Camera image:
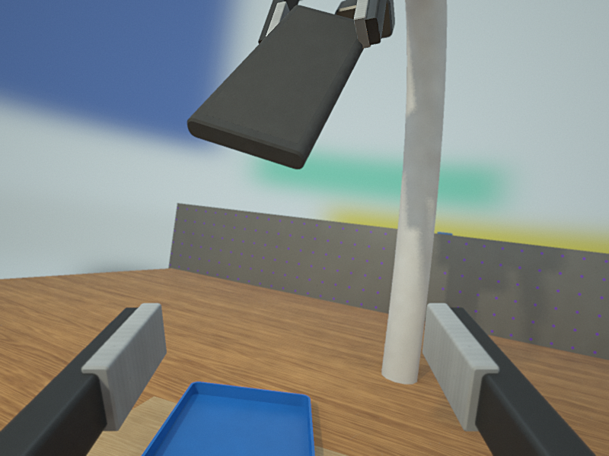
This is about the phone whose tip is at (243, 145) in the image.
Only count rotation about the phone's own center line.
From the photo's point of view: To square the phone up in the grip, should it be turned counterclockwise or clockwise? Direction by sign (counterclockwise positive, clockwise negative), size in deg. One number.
23
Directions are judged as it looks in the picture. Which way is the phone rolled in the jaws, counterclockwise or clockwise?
clockwise
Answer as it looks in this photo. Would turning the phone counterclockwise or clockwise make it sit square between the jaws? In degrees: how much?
counterclockwise, 23°
